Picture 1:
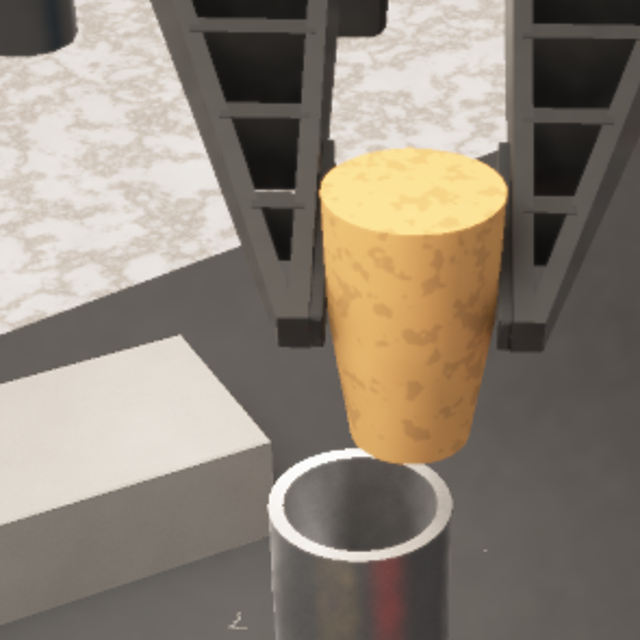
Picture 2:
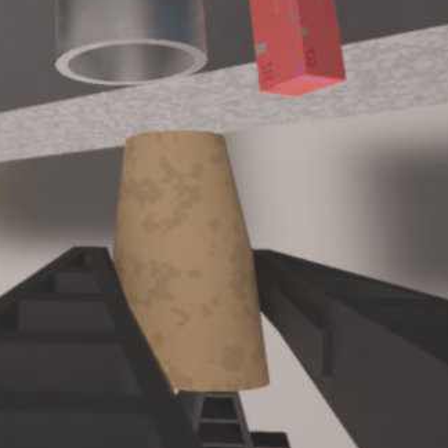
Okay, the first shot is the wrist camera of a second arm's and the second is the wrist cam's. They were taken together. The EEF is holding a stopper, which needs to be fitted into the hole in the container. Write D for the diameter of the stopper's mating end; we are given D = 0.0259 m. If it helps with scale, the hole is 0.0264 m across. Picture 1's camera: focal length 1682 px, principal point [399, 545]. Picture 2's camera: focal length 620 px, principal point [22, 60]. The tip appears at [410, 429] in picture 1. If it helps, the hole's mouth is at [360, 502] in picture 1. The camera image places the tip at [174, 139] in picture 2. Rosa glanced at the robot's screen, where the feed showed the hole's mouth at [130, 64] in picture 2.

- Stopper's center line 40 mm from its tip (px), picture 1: [413, 210]
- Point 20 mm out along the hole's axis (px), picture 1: [359, 406]
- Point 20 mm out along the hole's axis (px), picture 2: [134, 159]
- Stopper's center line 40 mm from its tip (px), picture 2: [187, 355]
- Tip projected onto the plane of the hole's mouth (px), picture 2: [169, 65]
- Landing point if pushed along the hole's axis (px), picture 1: [409, 505]

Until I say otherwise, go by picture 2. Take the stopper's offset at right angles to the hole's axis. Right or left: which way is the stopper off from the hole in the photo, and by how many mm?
Right, 8.1 mm

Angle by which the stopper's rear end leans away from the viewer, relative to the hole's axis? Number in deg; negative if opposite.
0.0

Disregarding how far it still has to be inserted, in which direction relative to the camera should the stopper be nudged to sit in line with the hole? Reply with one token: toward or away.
toward

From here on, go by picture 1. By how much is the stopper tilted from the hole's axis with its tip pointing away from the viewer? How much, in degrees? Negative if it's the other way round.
0.0
